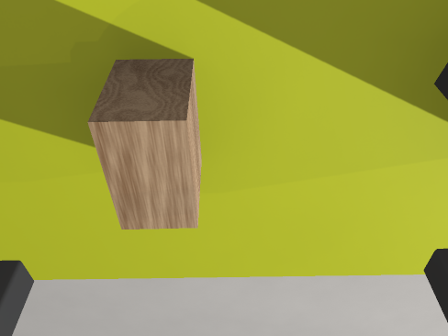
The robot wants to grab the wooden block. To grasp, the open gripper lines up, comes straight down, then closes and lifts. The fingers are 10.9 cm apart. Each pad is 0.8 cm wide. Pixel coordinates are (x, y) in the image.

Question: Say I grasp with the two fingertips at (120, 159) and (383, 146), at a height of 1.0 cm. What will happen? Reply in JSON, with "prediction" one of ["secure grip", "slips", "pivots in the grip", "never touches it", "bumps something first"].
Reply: {"prediction": "slips"}
